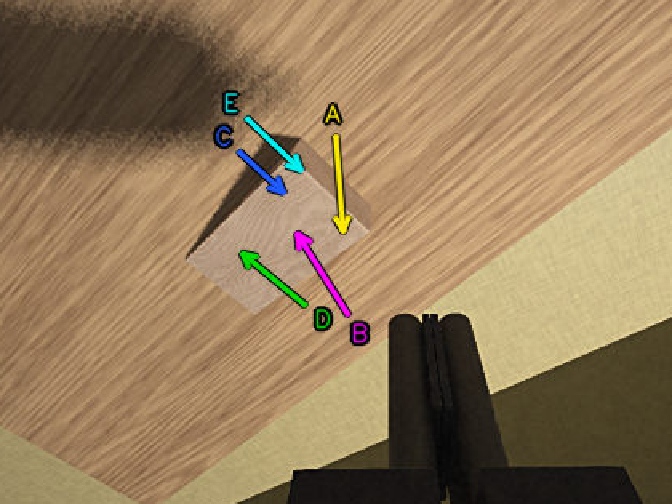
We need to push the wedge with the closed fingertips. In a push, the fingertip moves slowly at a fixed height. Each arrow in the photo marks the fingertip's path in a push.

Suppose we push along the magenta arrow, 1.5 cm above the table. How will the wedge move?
It slides along with almost no turn.
